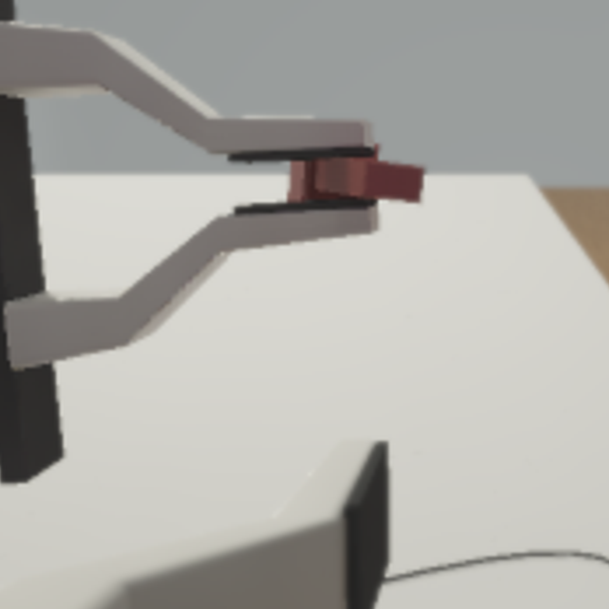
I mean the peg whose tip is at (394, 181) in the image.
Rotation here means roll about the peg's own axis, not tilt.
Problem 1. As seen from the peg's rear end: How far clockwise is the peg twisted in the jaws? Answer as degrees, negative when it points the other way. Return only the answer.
-10
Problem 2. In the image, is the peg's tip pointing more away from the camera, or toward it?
toward
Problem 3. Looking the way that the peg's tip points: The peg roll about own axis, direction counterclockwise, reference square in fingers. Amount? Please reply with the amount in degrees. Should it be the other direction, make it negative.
10
